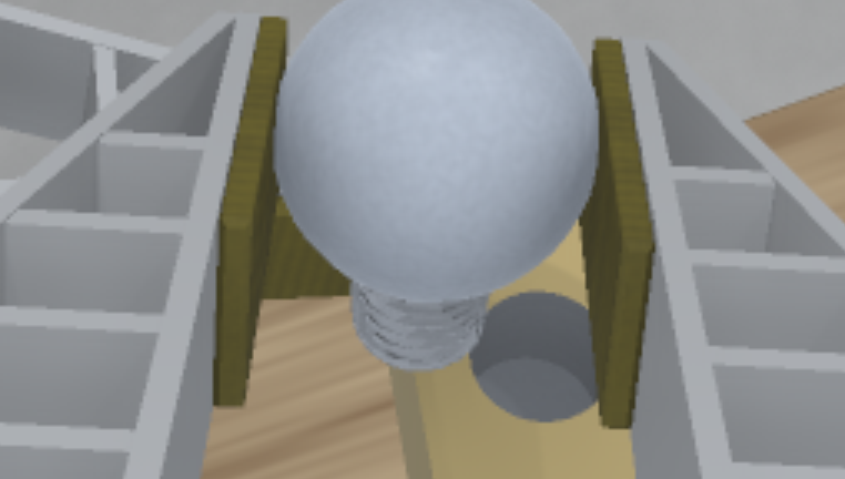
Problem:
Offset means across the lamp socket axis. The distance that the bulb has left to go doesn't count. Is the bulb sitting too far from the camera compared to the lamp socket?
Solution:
Yes
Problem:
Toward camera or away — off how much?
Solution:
1.5 mm away from the camera.
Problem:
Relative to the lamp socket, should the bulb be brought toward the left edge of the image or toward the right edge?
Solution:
It should be brought toward the right edge.
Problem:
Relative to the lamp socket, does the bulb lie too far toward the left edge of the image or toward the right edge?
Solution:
It lies too far toward the left edge.
